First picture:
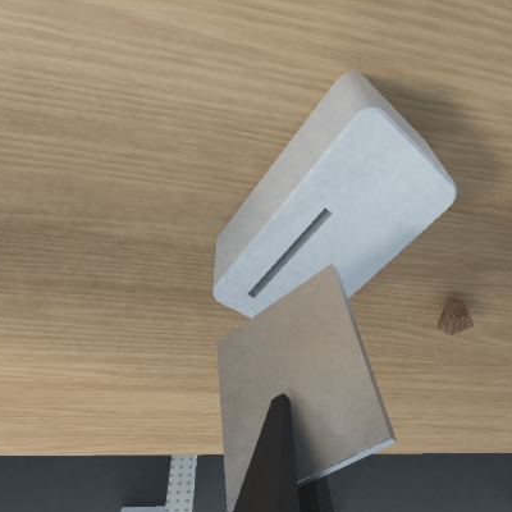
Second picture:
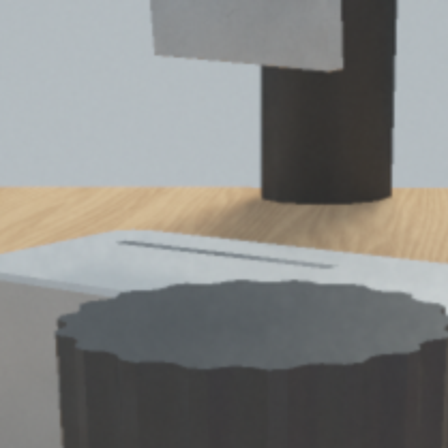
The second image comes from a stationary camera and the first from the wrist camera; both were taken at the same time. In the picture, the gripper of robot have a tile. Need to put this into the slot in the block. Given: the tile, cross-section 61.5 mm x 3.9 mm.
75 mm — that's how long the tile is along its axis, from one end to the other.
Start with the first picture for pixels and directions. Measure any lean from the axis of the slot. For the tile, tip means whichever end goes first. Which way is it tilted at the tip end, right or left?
left
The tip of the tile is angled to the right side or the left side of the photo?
It is angled to the left side.
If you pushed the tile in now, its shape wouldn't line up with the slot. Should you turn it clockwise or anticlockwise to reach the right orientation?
Turn it anticlockwise.
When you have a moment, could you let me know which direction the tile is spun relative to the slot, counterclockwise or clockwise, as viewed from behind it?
Clockwise
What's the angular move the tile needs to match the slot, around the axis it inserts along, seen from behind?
13 degrees counterclockwise
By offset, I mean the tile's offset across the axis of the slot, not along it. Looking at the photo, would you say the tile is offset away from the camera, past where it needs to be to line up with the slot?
No
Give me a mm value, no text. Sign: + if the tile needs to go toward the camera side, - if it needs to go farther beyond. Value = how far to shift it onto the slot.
-6
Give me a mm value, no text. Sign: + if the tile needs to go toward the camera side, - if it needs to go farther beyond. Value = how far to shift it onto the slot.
-6
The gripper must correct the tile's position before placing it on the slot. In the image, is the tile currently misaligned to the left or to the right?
To the left
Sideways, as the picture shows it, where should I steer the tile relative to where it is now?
Further right
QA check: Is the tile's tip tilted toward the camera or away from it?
The tip is tilted 3° toward the camera.
